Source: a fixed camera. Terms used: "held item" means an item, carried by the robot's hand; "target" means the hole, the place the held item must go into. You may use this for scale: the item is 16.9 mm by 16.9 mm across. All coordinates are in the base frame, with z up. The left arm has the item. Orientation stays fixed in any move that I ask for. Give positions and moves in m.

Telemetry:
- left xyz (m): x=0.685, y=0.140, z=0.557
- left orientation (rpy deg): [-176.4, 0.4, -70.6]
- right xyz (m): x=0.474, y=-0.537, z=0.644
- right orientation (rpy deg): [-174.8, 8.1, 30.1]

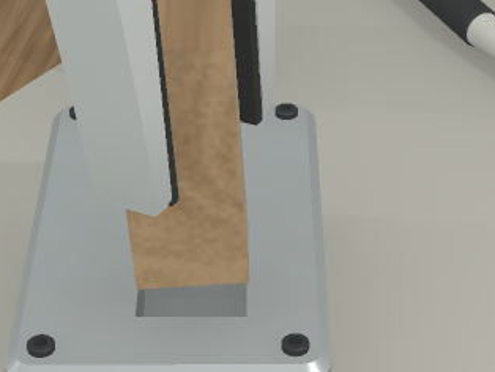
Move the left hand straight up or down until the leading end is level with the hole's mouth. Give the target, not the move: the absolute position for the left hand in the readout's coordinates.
x=0.685, y=0.140, z=0.549
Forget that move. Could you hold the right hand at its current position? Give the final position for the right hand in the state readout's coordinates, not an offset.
x=0.474, y=-0.537, z=0.644
